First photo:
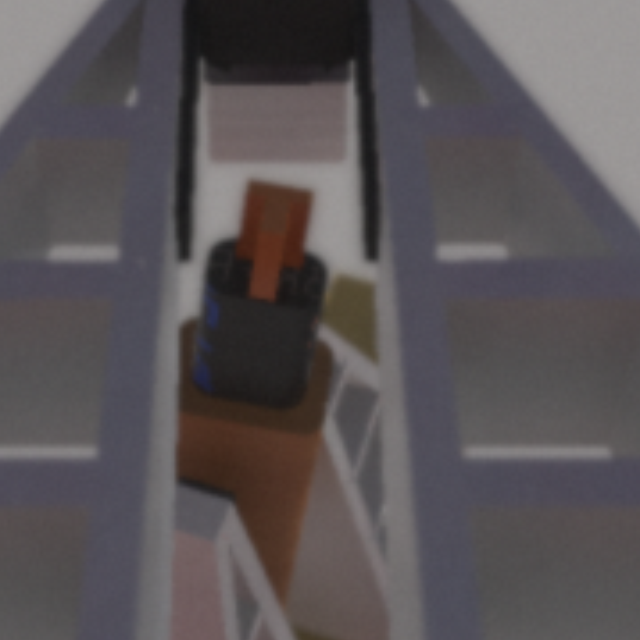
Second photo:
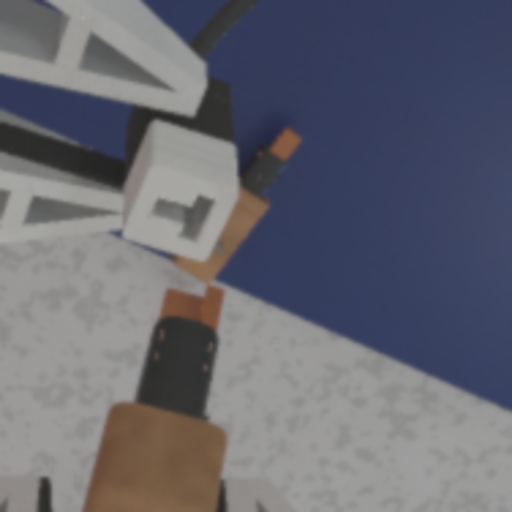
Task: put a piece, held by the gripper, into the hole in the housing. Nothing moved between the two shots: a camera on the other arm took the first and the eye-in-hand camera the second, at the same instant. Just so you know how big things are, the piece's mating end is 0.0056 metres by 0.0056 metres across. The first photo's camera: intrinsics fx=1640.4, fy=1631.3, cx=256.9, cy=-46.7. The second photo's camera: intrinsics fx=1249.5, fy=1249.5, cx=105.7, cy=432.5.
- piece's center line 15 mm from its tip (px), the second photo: (167, 410)
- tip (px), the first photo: (277, 207)
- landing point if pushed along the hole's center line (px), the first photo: (276, 95)
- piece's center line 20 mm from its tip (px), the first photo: (251, 364)

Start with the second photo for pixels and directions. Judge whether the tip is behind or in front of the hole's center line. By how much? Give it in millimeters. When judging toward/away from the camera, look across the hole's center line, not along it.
0 mm
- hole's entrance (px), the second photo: (179, 214)
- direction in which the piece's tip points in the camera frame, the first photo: [0.10, -0.78, -0.62]
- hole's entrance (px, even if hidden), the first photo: (277, 108)
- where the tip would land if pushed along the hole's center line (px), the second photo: (189, 218)

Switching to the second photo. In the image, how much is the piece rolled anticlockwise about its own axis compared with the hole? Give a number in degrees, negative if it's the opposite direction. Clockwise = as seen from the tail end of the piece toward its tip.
+9
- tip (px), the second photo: (191, 301)
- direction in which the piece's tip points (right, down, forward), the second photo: [0.19, -0.74, 0.64]

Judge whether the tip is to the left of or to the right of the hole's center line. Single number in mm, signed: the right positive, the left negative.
+1

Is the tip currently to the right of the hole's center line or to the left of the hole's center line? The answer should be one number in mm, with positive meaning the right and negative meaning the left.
+1

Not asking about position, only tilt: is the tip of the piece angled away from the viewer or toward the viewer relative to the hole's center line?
toward

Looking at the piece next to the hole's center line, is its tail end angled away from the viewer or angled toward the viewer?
away

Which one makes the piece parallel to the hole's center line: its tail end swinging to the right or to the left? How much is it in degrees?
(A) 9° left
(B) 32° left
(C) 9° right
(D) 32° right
C

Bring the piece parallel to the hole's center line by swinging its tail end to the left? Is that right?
no
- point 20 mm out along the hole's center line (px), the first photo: (277, 261)
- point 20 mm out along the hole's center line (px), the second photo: (181, 336)
